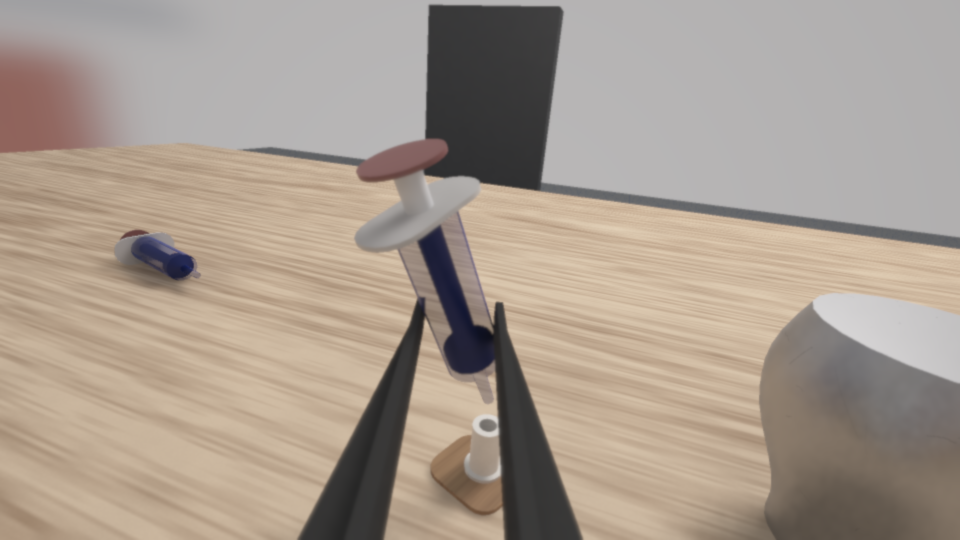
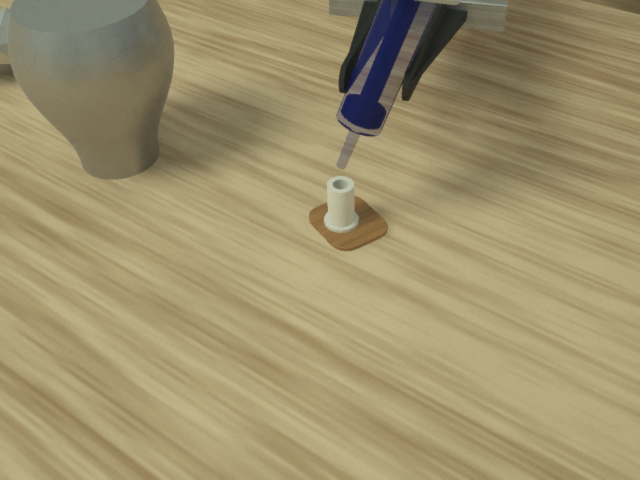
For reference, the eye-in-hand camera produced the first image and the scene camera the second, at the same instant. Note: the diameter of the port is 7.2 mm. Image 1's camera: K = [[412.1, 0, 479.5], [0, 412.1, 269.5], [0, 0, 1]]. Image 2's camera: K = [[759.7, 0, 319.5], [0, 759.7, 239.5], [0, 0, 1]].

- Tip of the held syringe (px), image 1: [488, 399]
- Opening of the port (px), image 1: [488, 425]
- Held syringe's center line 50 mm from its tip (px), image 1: [453, 300]
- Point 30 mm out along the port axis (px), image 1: [494, 360]
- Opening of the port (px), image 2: [340, 184]
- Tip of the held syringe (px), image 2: [340, 166]
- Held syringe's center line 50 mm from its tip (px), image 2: [383, 64]
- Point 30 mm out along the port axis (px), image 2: [339, 128]
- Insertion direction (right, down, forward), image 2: [0.04, 0.74, 0.67]
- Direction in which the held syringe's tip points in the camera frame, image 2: [-0.33, 0.76, 0.56]
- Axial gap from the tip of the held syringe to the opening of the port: 11.1 mm
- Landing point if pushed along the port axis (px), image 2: [341, 186]
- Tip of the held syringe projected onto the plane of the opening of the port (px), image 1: [486, 422]
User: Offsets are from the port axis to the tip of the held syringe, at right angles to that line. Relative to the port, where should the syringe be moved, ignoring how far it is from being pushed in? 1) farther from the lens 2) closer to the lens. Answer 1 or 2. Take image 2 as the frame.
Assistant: 1
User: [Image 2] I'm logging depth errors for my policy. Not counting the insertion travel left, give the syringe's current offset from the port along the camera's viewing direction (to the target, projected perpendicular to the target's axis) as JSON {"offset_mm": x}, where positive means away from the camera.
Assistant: {"offset_mm": -1.6}
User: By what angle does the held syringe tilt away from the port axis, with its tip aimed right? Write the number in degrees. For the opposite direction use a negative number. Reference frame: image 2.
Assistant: -21
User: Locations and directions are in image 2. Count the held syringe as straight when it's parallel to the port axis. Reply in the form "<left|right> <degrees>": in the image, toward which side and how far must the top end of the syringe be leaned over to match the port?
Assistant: left 21
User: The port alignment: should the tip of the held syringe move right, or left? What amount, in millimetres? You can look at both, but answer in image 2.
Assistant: Left, 0.2 mm
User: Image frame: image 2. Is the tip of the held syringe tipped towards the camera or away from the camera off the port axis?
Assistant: Towards
